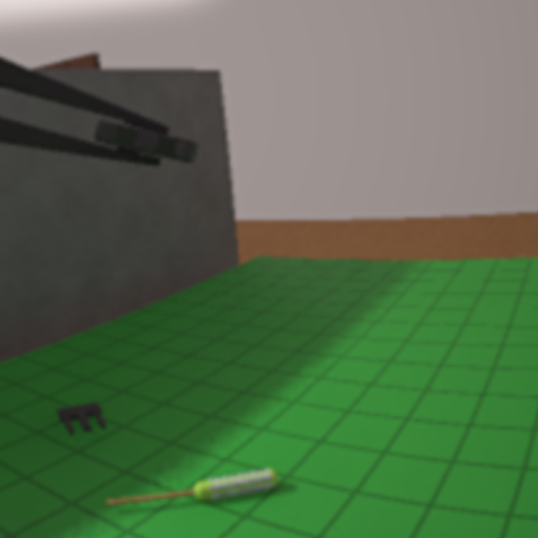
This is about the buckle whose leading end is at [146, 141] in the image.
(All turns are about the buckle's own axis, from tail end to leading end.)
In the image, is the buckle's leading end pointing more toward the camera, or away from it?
toward
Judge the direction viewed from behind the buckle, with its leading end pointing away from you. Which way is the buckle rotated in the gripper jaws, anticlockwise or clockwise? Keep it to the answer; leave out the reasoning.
clockwise
